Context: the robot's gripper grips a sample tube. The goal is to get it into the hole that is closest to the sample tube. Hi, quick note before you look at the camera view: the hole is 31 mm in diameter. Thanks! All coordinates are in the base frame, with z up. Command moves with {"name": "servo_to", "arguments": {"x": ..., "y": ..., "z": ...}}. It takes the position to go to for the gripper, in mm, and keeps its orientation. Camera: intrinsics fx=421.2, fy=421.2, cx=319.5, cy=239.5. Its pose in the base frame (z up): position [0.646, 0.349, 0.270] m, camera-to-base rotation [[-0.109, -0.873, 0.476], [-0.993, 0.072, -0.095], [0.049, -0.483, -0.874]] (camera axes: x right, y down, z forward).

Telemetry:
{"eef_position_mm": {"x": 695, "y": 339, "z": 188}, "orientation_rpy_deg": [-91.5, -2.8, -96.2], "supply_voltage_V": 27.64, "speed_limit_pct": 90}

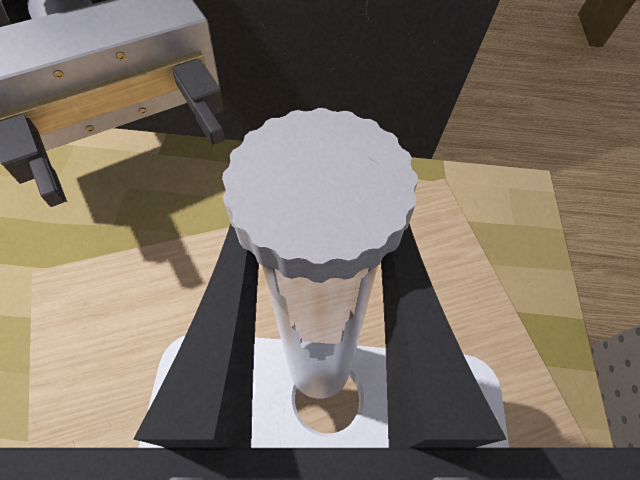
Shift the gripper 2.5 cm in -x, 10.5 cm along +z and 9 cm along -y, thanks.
{"name": "servo_to", "arguments": {"x": 670, "y": 249, "z": 293}}

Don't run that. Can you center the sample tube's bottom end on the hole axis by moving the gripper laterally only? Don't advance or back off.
{"name": "servo_to", "arguments": {"x": 682, "y": 337, "z": 188}}
